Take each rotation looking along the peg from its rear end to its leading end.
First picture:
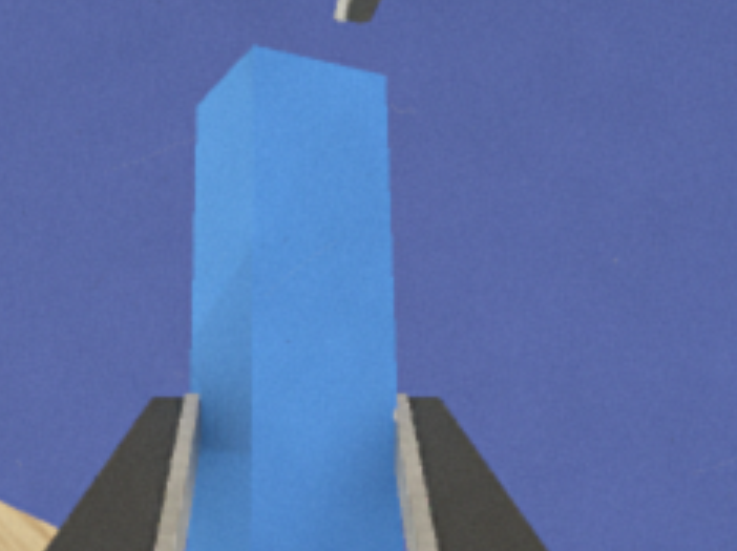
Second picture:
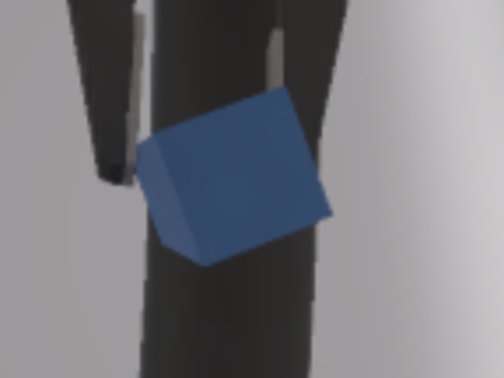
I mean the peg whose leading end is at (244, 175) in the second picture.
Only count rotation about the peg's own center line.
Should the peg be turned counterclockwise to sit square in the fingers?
yes

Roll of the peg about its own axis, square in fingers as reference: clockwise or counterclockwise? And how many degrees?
26° clockwise
